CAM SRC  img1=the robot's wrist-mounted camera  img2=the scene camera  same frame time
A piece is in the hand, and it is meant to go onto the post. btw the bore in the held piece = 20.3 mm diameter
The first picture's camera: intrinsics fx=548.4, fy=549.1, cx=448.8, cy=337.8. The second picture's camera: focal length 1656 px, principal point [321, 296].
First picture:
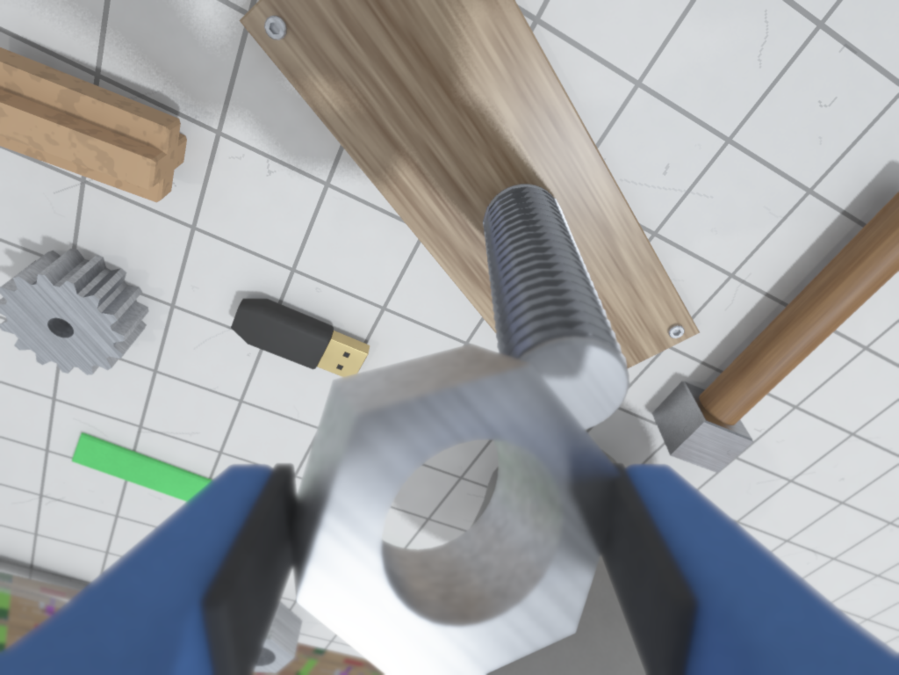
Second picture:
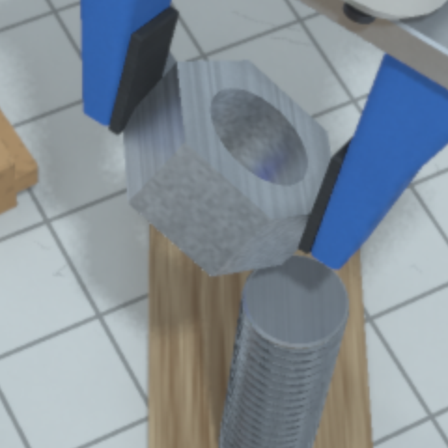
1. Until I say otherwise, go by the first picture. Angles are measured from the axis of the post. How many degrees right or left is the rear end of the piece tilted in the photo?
23° right.
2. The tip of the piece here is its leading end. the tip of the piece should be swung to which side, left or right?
right
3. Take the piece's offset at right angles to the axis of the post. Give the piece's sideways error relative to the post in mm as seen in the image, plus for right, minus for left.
-21.0 mm
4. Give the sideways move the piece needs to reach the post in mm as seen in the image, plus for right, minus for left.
+21.0 mm
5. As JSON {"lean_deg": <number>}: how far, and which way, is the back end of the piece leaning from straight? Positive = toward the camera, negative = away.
{"lean_deg": 26}
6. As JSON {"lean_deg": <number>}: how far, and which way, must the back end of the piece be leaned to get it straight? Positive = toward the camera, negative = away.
{"lean_deg": -26}
